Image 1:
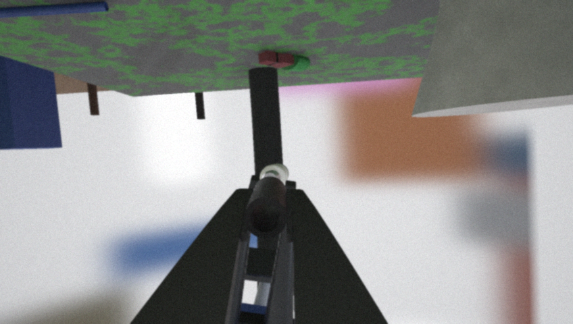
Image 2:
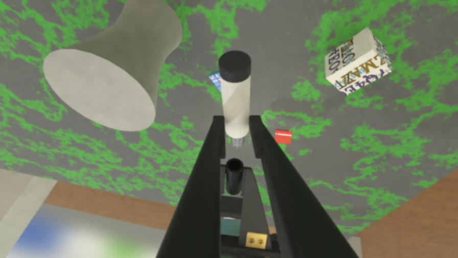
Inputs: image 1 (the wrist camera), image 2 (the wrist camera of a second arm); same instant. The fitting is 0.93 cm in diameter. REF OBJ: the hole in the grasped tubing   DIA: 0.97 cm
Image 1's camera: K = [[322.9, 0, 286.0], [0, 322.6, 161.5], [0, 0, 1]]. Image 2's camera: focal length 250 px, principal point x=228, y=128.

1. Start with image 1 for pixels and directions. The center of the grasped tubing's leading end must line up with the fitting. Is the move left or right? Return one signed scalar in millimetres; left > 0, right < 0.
2.4
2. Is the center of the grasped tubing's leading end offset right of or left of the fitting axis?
right
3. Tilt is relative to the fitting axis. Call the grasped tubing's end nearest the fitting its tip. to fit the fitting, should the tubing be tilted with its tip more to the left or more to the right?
right
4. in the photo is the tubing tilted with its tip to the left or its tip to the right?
left
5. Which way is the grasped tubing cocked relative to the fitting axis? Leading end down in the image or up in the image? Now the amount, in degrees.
up, 8.0°
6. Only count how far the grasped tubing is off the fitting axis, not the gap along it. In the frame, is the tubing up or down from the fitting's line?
It's down from the line in the frame.
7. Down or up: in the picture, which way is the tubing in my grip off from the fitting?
down
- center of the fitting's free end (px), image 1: x=270, y=179
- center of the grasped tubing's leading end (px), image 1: x=270, y=192
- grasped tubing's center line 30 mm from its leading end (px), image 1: x=266, y=213
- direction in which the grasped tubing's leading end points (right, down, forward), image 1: [-0.01, -0.15, 0.99]
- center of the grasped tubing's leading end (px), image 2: x=234, y=165
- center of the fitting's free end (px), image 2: x=237, y=143
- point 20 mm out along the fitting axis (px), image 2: x=238, y=157
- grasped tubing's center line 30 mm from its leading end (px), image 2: x=233, y=184
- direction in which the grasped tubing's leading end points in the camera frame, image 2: [0.01, -0.67, -0.74]
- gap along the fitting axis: 26.4 mm
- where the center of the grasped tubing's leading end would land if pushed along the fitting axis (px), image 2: x=233, y=148
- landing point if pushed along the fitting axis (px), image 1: x=274, y=186
